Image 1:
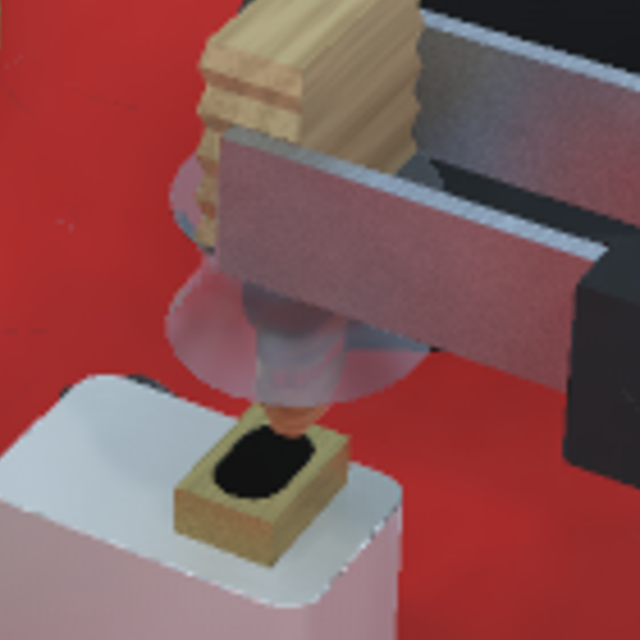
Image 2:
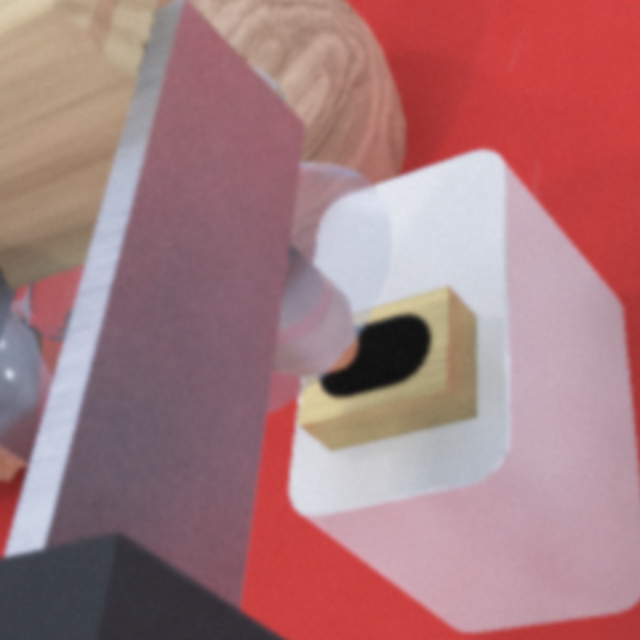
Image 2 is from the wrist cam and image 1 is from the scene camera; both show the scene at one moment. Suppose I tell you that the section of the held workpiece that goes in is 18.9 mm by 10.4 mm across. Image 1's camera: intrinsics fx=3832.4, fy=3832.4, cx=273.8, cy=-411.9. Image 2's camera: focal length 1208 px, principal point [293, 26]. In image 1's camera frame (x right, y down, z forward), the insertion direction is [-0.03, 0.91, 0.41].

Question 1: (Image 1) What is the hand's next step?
Shift the held workpiece 5.3 mm left and 3.4 mm farther from the camera. Then slide it straight in.
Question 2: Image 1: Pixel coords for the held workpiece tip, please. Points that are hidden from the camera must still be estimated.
[297, 416]
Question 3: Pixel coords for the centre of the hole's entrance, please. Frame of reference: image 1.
[263, 461]
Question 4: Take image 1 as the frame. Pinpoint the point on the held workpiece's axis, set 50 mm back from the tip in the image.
[309, 152]
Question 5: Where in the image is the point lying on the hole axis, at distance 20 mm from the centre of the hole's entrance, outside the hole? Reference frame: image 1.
[267, 360]
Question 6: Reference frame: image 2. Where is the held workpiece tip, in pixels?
[325, 354]
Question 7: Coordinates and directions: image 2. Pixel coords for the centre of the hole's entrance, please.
[373, 355]
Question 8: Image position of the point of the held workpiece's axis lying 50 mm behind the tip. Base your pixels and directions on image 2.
[104, 159]
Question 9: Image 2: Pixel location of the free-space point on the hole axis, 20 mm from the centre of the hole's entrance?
[301, 288]
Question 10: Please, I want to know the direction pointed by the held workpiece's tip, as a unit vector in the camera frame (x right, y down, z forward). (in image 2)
[0.57, 0.63, 0.52]
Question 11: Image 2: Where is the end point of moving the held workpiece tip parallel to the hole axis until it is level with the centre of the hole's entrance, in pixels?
[368, 392]
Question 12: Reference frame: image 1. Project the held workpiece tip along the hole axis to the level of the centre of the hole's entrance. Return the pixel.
[295, 475]
